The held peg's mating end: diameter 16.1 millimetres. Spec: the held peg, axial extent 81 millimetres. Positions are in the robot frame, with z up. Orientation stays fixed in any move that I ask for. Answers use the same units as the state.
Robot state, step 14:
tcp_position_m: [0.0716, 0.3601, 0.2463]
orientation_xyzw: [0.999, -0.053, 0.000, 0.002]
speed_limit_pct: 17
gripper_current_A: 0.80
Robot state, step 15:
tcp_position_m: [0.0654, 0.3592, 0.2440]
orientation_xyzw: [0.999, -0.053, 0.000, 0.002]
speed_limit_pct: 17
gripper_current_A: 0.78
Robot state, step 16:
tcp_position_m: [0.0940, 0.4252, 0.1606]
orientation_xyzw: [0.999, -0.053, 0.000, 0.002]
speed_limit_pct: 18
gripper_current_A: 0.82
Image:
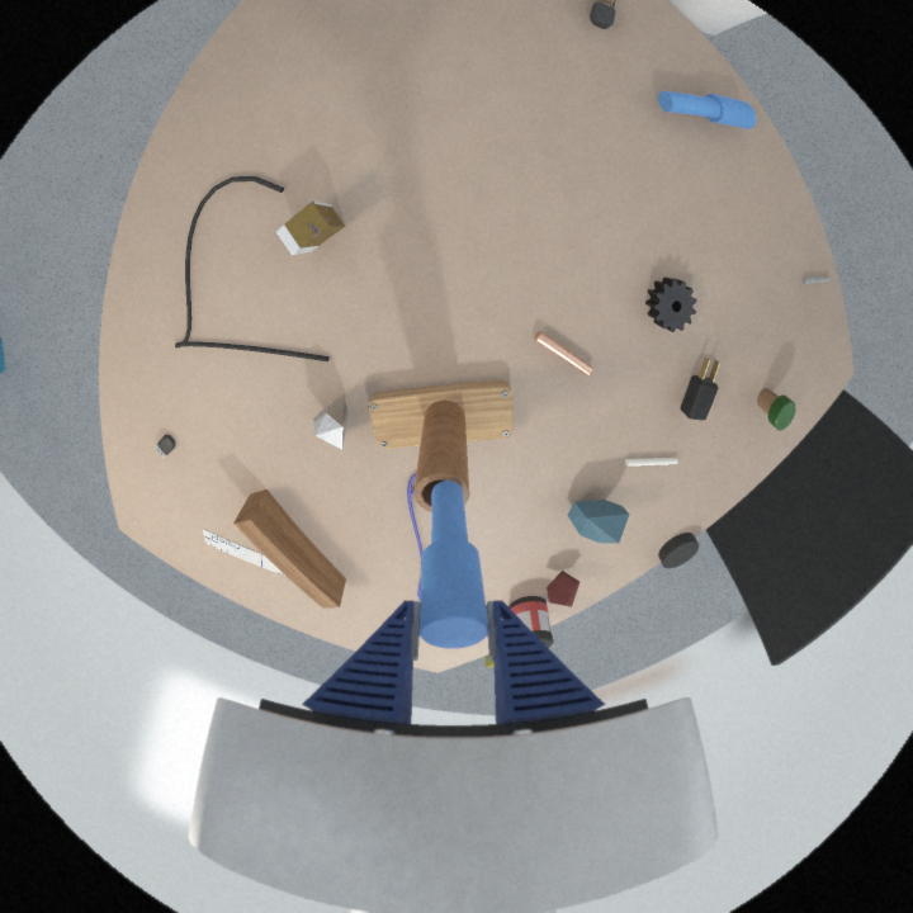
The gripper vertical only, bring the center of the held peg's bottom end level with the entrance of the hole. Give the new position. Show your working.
Now at [0.0940, 0.4252, 0.1606]
Move by [0.0000, 0.0000, -0.0011]
x: 0.0940 + 0.0000 = 0.0940
y: 0.4252 + 0.0000 = 0.4252
z: 0.1606 - 0.0011 = 0.1595
Answer: [0.0940, 0.4252, 0.1595]
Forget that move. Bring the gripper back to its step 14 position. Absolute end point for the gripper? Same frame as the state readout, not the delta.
[0.0716, 0.3601, 0.2463]
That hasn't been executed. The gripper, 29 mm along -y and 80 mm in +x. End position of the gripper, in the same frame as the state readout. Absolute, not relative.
[0.1740, 0.3962, 0.1606]
